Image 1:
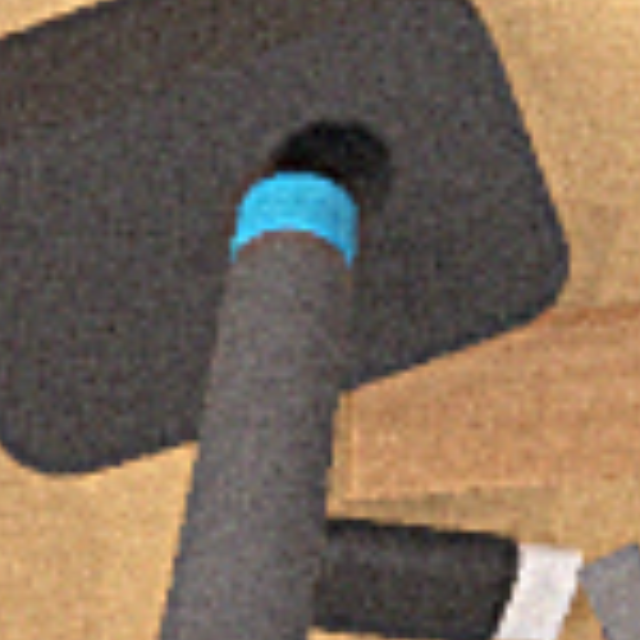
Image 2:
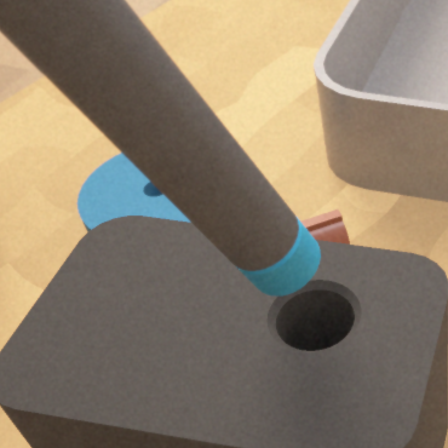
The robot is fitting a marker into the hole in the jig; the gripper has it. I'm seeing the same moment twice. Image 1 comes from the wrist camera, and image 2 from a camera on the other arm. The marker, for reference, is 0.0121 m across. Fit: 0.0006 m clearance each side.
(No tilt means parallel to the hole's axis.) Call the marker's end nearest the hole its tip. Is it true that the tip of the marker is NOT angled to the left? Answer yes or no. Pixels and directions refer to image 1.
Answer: yes
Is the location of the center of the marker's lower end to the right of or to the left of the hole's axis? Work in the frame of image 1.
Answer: left
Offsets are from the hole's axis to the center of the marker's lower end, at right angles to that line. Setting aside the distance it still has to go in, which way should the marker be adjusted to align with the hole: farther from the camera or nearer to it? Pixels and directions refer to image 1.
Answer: Farther
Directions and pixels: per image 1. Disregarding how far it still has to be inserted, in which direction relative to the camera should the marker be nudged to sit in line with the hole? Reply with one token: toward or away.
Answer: away
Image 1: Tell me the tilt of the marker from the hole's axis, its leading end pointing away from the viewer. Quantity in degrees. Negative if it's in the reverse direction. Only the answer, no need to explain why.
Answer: -16
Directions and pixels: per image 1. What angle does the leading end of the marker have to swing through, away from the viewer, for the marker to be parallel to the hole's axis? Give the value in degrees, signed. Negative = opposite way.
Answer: +16
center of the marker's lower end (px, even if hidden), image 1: (299, 211)
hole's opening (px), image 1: (335, 183)
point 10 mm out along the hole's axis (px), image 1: (343, 220)
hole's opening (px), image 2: (314, 314)
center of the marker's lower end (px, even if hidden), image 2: (288, 266)
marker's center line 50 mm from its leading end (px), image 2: (90, 43)
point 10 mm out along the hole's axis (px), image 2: (306, 275)
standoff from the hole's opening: 8.9 mm
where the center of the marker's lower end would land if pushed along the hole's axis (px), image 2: (296, 301)
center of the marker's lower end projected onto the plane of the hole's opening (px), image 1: (294, 178)
